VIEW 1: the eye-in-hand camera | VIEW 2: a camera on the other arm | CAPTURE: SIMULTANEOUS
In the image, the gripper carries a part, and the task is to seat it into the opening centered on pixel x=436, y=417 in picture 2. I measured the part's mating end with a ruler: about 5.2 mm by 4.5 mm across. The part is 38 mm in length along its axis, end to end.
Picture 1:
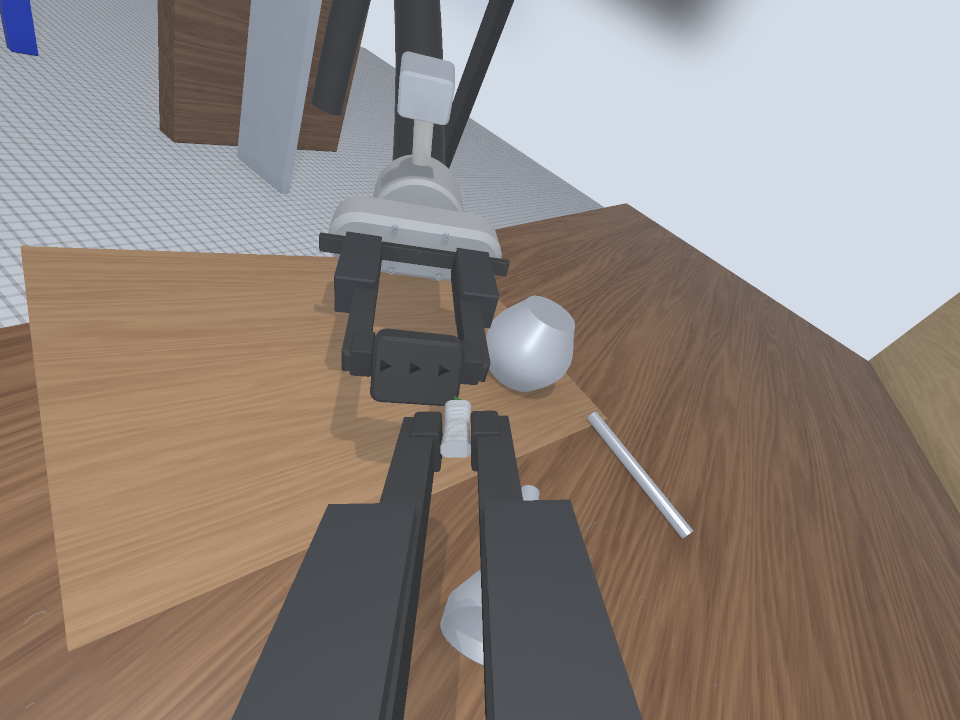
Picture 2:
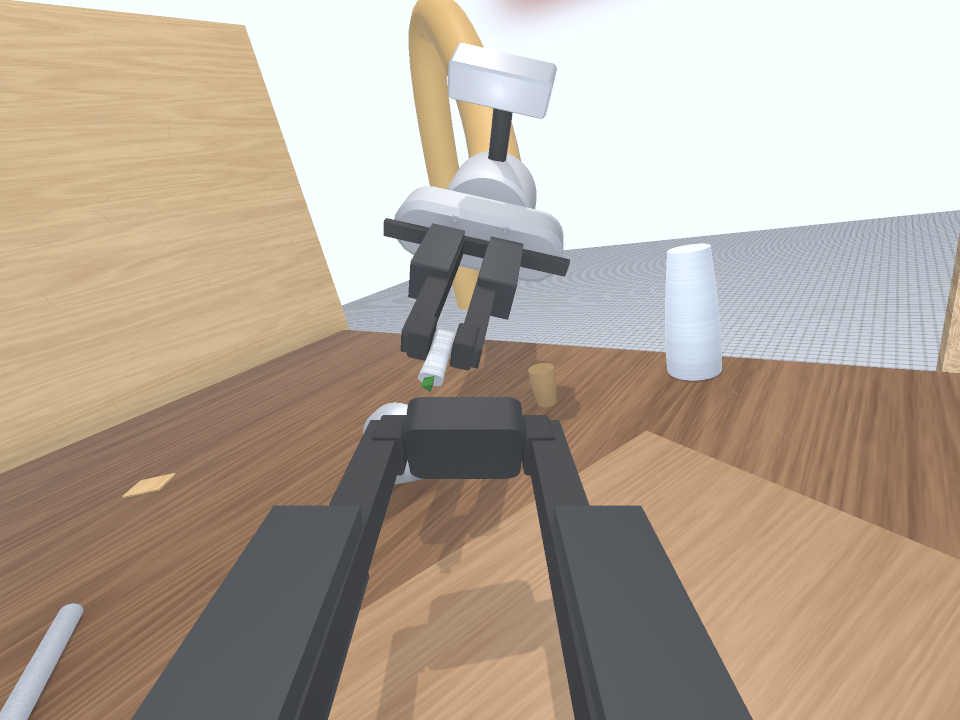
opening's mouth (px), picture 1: [442, 371]
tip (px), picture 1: [458, 401]
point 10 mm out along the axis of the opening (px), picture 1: [444, 378]
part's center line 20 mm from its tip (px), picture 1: [457, 424]
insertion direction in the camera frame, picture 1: [-0.18, -0.31, 0.93]
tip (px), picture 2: [427, 387]
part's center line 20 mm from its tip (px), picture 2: [437, 358]
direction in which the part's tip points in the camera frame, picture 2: [-0.15, 0.64, -0.75]
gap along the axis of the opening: 2.1 cm
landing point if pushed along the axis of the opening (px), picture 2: [423, 426]
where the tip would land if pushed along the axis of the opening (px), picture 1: [452, 384]

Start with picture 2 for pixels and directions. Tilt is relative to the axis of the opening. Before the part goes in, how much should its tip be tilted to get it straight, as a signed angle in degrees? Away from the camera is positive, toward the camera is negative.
+3°

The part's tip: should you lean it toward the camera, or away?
away

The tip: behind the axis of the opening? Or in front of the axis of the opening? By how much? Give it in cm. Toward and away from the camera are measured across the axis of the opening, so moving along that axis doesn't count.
behind, 0.7 cm

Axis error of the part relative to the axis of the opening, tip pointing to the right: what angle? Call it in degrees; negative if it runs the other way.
-9

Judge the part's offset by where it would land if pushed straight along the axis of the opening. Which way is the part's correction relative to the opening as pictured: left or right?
Right

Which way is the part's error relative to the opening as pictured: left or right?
Left
